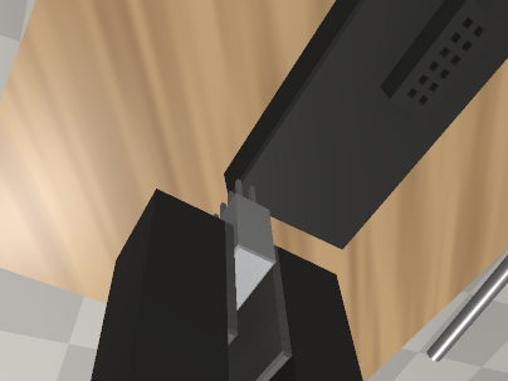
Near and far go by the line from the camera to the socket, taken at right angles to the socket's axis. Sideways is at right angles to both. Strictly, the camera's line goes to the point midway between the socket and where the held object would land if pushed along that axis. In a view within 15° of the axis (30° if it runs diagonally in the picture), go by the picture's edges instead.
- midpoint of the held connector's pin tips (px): (225, 213)
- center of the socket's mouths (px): (445, 63)
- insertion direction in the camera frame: [-0.11, -0.67, 0.74]
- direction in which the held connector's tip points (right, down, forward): [-0.02, -0.66, 0.75]
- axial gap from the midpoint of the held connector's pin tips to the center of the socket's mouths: 7.9 mm
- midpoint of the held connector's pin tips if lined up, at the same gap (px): (464, 82)
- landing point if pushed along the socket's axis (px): (221, 189)

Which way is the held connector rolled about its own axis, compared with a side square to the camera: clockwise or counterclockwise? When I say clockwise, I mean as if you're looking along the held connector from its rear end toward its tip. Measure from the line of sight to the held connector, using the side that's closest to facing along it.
clockwise

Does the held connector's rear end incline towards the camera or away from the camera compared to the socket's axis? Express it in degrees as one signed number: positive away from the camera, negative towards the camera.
-3

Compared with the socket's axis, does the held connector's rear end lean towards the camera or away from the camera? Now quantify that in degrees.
3 degrees towards

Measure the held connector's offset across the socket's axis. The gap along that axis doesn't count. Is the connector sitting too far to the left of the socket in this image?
Yes

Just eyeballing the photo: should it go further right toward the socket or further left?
It should go further right.

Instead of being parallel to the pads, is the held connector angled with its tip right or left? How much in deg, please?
Can't tell exactly from this view: probably between 4 degrees left and 26 degrees right. A closer look or another angle would help.
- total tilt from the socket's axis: 5 degrees
